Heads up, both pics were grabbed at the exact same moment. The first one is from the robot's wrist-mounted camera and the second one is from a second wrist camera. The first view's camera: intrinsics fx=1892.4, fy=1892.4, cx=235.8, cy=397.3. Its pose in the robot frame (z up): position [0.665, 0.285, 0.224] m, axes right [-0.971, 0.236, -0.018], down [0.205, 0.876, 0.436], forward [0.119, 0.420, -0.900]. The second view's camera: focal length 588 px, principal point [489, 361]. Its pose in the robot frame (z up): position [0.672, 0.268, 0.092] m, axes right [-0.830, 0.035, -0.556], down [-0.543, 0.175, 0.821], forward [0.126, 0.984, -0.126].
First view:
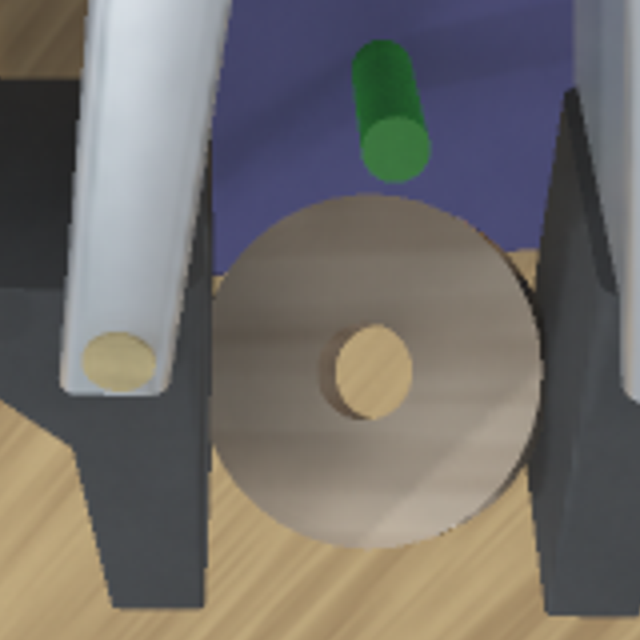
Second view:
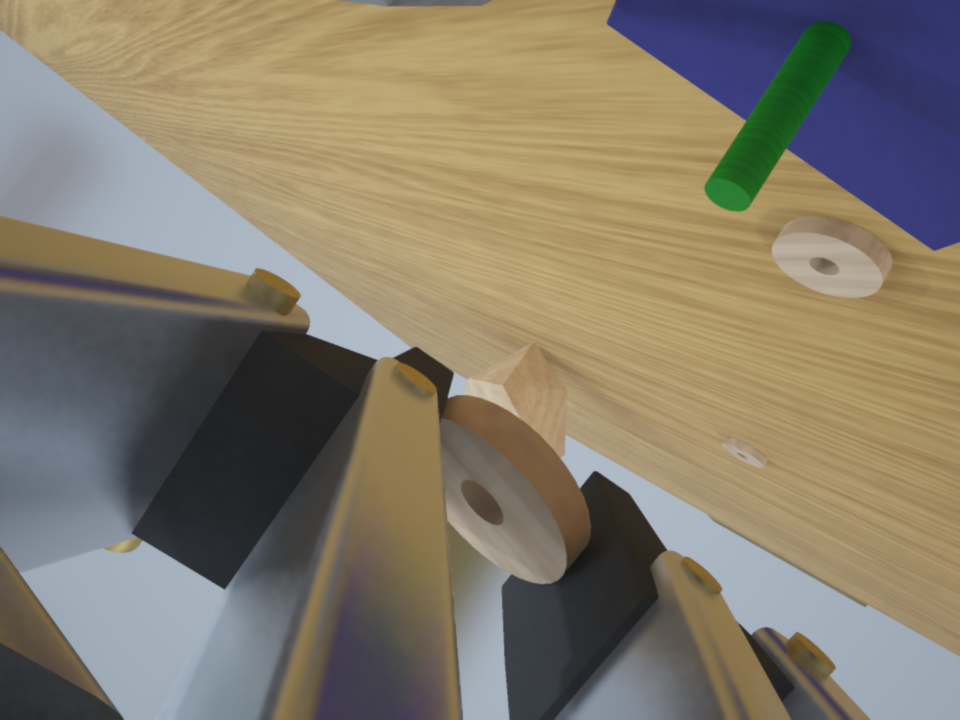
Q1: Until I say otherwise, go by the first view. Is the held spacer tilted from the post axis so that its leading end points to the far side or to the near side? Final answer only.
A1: far side
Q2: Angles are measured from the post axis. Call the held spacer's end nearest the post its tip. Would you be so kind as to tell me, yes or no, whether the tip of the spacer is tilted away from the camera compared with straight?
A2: Yes
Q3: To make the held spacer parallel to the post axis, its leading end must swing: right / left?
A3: left
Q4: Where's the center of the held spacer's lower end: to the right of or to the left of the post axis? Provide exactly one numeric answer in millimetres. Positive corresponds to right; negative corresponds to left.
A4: -4.1
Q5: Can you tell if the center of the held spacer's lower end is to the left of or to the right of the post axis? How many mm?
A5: 4.1 mm left
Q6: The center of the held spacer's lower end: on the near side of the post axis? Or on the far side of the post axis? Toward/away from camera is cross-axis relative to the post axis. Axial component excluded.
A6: far side
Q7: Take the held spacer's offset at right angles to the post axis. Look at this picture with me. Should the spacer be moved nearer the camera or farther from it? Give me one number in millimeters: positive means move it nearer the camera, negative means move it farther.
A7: +0.6 mm
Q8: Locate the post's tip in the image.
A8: [396, 150]
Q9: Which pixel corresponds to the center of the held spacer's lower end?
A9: [381, 372]
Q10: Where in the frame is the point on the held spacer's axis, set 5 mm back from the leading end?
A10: [365, 371]
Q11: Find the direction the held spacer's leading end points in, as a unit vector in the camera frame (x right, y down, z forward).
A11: [0.32, 0.00, 0.95]
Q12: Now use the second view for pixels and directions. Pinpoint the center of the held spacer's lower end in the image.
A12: [507, 476]
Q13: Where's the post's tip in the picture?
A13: [726, 195]
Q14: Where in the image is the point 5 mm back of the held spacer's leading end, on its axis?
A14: [482, 501]
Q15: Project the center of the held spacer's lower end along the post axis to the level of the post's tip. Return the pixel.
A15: [700, 182]
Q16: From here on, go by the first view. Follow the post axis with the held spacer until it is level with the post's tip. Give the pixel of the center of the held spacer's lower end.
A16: [356, 162]
